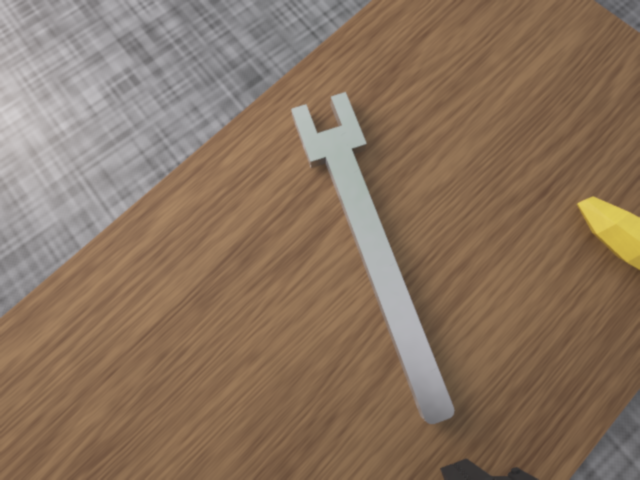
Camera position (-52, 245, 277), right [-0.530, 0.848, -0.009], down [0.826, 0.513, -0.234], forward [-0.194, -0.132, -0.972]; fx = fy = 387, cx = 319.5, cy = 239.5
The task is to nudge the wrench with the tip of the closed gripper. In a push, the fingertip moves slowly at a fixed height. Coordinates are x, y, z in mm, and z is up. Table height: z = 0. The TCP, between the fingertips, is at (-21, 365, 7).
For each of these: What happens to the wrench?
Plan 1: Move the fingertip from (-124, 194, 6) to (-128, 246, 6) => It slides along with almost no turn.
